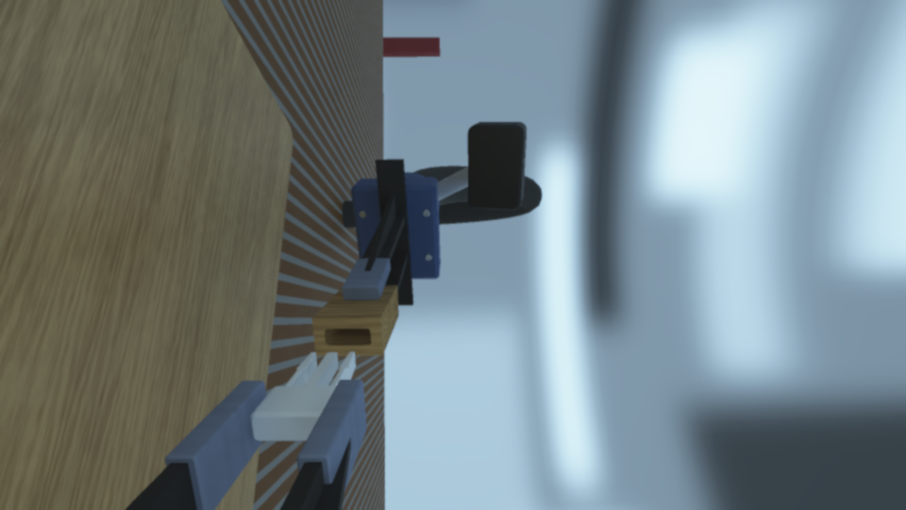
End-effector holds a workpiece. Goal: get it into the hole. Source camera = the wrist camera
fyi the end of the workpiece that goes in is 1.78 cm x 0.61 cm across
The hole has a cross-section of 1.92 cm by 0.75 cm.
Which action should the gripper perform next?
It's lined up and straight, so guide it straight in.
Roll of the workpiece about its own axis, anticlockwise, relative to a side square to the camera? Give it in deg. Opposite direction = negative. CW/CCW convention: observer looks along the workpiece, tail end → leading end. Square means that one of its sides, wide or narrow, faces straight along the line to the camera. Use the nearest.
34
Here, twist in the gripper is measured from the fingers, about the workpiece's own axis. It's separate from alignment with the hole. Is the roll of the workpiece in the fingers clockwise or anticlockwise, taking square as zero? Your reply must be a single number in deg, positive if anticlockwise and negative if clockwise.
0
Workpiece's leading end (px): [333, 359]
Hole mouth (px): [347, 337]
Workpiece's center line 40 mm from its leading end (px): [289, 428]
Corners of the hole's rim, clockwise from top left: [324, 329], [370, 328], [371, 345], [325, 345]
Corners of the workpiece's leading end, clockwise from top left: [310, 352], [354, 351], [355, 367], [312, 367]
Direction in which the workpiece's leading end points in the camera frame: [0.02, -0.23, 0.97]
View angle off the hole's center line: 28°
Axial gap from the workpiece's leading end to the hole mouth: 20 mm
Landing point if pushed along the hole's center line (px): [347, 337]
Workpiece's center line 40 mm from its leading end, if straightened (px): [289, 428]
